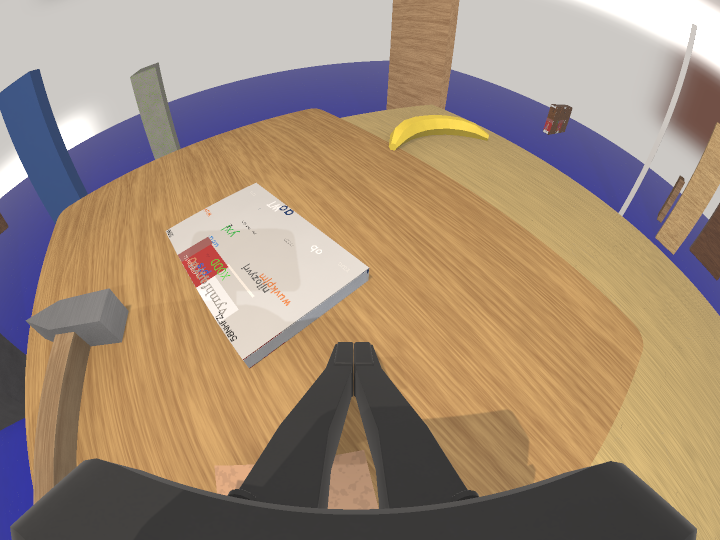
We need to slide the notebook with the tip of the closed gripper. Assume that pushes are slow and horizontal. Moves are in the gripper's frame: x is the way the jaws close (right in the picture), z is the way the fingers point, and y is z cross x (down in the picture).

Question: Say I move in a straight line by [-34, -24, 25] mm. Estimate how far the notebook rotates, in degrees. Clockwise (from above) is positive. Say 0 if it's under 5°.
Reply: 0

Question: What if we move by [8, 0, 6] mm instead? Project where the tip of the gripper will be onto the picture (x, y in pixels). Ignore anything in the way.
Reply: [369, 353]
